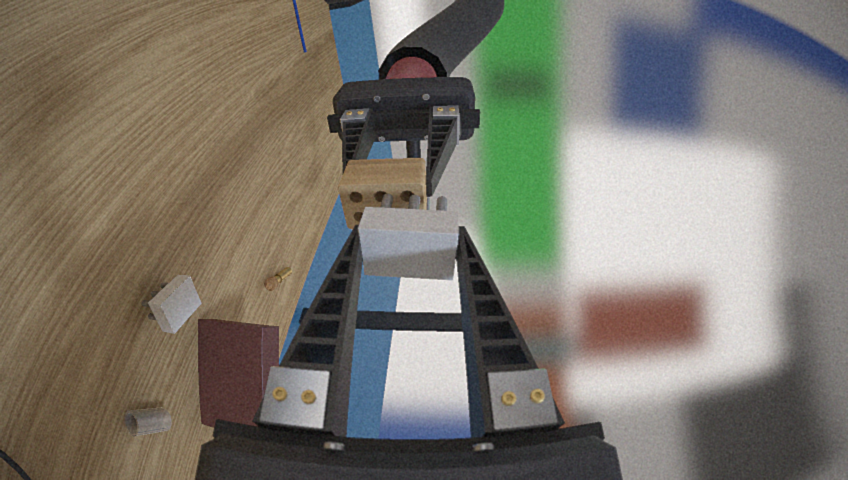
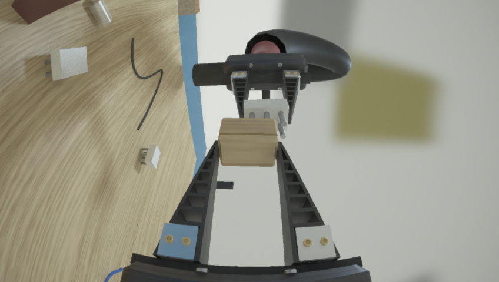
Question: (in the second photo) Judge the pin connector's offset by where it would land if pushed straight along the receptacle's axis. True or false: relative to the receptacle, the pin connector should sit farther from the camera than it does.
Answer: False
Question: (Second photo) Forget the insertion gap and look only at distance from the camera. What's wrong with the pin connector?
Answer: Too far from the camera.
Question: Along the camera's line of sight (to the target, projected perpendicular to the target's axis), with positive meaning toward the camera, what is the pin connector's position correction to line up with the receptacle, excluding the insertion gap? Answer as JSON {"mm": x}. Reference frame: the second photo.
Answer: {"mm": 2}
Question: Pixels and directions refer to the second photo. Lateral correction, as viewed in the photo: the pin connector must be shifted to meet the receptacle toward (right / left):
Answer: Left
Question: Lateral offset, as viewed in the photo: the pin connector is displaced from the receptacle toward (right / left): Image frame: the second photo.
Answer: Right
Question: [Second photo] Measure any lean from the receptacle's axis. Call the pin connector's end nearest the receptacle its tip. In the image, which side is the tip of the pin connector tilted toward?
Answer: Right
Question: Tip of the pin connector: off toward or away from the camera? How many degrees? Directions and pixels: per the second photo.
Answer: Toward, 3.2°
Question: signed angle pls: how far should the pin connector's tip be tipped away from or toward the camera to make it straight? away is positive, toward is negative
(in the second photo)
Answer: +3.2°
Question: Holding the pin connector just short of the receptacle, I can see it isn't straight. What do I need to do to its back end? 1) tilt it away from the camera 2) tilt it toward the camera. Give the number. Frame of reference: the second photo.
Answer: 2
